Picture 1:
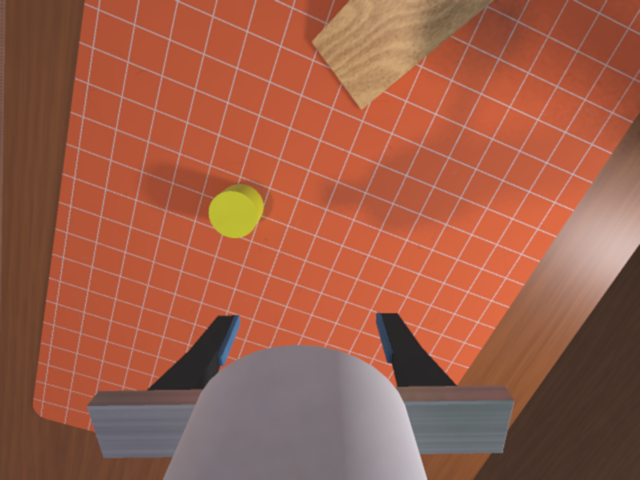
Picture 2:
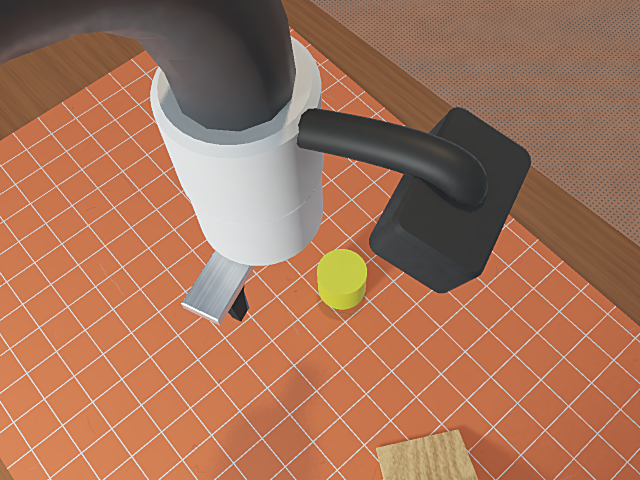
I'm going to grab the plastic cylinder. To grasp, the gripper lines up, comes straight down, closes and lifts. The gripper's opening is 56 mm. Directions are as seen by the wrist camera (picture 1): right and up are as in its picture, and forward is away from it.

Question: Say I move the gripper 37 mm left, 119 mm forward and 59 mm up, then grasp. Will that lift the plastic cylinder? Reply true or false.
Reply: false

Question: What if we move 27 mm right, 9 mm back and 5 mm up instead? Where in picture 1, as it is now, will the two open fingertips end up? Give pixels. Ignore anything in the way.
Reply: [303, 312] and [448, 310]

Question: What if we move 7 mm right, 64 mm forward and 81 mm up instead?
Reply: [277, 159] and [369, 158]

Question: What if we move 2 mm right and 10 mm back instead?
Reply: [238, 325] and [384, 323]

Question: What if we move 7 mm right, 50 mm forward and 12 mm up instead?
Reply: [274, 276] and [374, 274]
